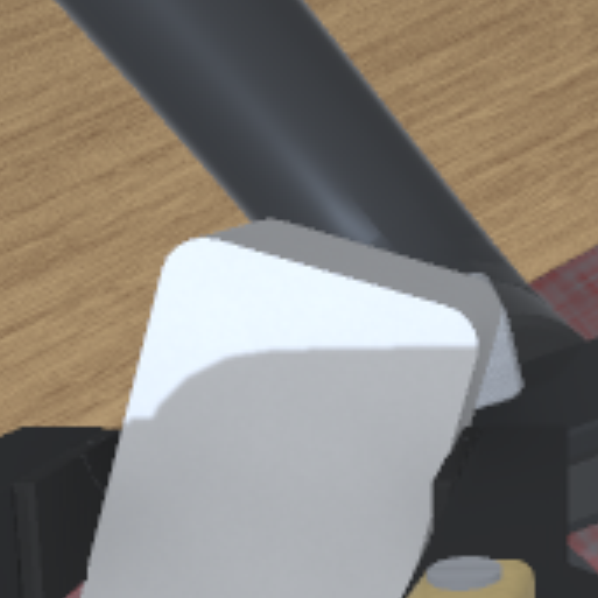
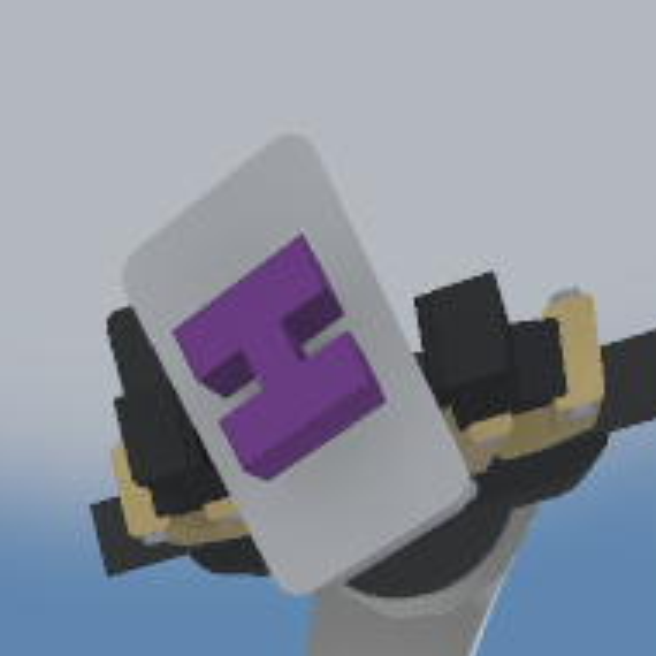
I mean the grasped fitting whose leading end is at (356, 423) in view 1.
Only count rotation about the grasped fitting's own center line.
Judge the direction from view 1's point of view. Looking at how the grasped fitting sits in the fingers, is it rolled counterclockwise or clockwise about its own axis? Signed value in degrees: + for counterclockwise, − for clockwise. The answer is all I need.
-16
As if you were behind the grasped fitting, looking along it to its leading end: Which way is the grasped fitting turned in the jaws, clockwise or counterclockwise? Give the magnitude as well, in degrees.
Clockwise, 16°
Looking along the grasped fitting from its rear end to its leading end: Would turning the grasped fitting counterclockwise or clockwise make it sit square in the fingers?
Counterclockwise
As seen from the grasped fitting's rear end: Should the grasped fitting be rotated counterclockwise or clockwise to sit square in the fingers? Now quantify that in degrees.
Counterclockwise, 16°
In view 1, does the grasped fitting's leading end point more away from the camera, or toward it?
Away
